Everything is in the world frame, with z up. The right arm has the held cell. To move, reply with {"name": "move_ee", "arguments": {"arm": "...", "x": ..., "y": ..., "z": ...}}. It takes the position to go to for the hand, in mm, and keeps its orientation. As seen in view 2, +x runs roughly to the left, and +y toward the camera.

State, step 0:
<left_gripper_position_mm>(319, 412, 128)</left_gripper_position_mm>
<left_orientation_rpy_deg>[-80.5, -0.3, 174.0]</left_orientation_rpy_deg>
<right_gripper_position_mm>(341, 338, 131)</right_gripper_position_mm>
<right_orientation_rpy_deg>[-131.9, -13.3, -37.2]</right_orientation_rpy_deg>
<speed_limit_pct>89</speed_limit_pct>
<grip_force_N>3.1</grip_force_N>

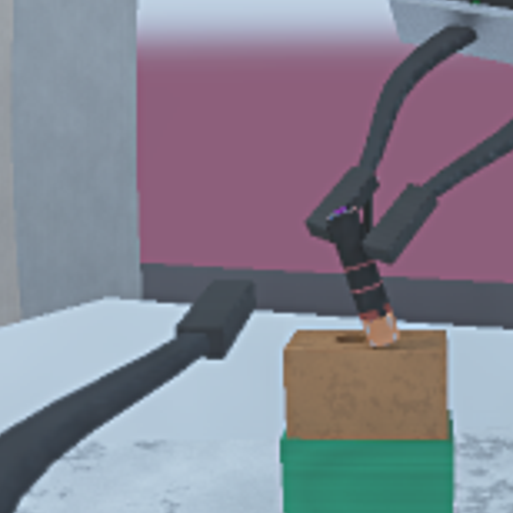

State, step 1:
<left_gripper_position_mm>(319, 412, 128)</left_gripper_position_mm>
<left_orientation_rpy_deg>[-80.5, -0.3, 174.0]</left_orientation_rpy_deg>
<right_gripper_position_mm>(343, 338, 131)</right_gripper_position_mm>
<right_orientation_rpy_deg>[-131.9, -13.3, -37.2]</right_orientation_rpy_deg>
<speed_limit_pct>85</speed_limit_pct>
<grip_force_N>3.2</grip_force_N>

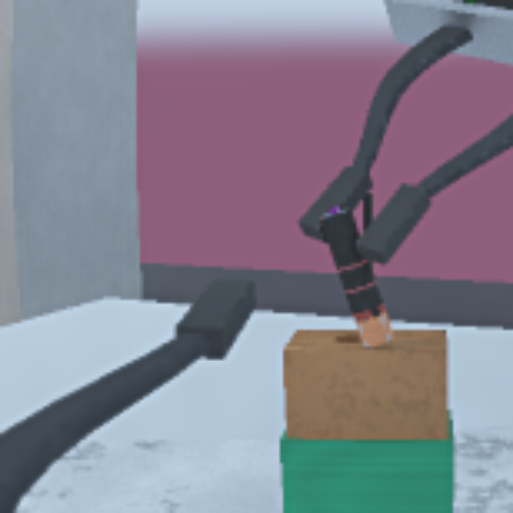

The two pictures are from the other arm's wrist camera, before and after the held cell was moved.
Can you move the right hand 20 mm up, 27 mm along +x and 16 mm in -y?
{"name": "move_ee", "arguments": {"arm": "right", "x": 370, "y": 322, "z": 151}}

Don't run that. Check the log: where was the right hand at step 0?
(341, 338, 131)

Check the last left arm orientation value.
[-80.5, -0.3, 174.0]
